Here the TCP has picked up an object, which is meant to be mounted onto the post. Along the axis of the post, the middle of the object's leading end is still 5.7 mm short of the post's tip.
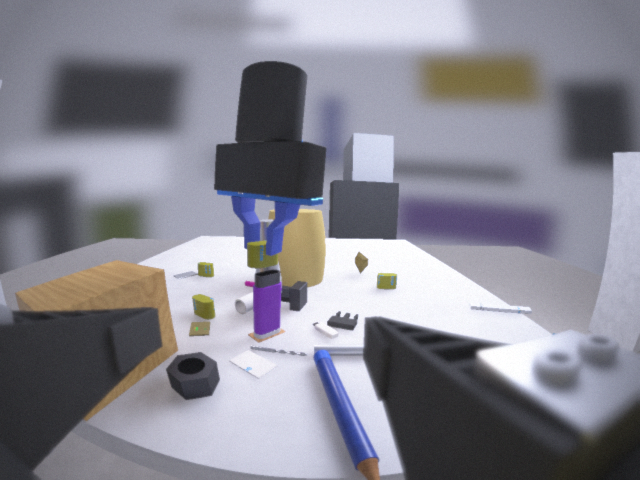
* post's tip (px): [267, 272]
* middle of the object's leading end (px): [262, 265]
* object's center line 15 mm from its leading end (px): [262, 251]
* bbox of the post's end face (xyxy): [254, 269, 280, 276]
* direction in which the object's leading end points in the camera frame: [-0.06, 0.98, 0.18]
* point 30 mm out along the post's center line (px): [268, 244]
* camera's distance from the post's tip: 28.0 cm
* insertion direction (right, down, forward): [-0.08, 0.97, 0.23]
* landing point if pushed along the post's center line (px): [262, 270]
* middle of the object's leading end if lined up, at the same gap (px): [267, 267]
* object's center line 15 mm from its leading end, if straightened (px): [263, 251]

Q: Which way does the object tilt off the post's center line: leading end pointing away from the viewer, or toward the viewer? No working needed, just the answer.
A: toward

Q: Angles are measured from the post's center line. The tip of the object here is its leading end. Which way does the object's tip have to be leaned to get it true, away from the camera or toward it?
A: Away

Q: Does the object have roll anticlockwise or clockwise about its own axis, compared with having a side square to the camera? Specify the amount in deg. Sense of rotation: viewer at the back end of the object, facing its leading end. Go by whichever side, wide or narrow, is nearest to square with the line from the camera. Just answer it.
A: anticlockwise, 35 degrees

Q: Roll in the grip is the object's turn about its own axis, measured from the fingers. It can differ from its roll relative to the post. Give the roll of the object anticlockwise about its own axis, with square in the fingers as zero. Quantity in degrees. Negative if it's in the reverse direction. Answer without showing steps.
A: -17

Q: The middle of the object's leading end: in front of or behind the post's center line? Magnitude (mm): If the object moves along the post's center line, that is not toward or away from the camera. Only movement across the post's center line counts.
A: Can't tell exactly from this view: probably between 2.0 mm behind and 14.0 mm behind. I'd look again from closer, or from another side.

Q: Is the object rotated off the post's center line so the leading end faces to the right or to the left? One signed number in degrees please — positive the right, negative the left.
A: 1
